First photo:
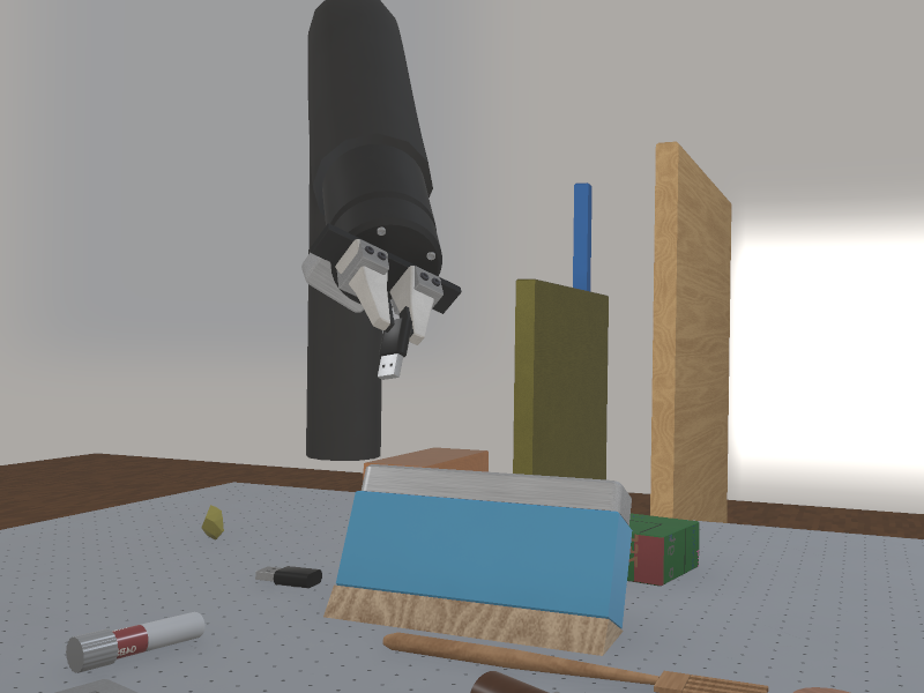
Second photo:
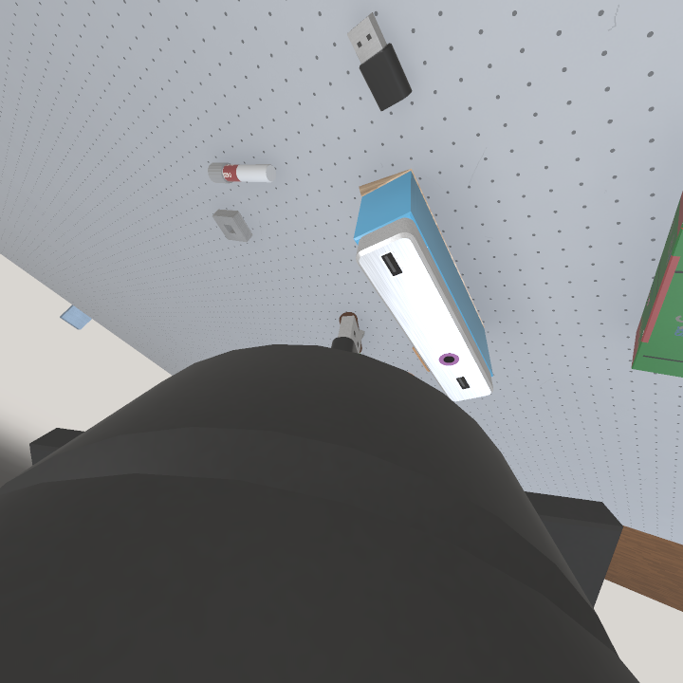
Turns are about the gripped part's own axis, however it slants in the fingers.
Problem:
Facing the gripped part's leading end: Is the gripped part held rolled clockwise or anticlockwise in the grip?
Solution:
Clockwise
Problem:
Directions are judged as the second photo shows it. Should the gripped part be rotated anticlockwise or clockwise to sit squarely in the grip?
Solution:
Clockwise
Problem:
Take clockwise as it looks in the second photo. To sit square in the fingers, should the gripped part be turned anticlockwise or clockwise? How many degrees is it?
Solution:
Clockwise, 16.1 deg
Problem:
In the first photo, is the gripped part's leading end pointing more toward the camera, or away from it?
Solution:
Toward
